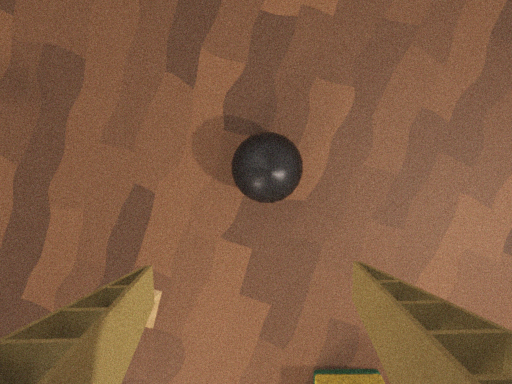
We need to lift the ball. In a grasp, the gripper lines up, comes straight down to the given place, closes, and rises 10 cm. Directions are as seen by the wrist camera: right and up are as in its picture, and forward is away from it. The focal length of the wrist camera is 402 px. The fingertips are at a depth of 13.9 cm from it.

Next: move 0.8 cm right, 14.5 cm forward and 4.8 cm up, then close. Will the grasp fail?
No
